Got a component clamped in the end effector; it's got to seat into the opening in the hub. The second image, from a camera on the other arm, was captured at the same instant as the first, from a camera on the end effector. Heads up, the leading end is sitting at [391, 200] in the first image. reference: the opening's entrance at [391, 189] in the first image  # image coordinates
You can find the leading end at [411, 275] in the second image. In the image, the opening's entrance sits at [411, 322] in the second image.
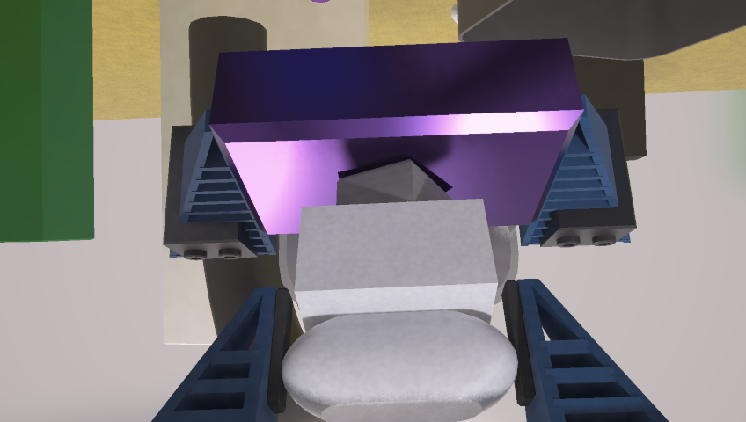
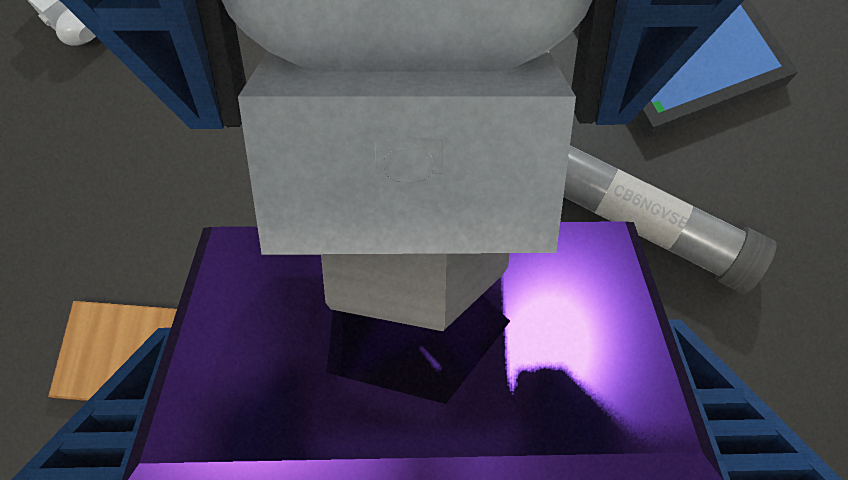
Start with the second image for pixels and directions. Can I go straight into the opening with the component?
Not yet. Swing the component's rear end 12° closer to the camera, pivoting on its leading end. Shift the component 0.003 m closer to the camera. Then guide it straight in.
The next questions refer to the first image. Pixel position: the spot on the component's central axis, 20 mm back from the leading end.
[396, 304]
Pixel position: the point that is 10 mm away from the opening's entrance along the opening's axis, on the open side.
[393, 241]
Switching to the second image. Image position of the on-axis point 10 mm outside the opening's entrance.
[410, 258]
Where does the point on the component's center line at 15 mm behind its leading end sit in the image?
[409, 146]
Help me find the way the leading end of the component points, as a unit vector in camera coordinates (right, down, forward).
[-0.01, 0.85, 0.53]
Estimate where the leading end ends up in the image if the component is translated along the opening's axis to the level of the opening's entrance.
[411, 299]
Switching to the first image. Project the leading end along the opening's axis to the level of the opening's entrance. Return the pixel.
[390, 179]
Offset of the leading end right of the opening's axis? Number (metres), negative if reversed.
0.000
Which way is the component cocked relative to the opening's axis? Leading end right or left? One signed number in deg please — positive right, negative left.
-1
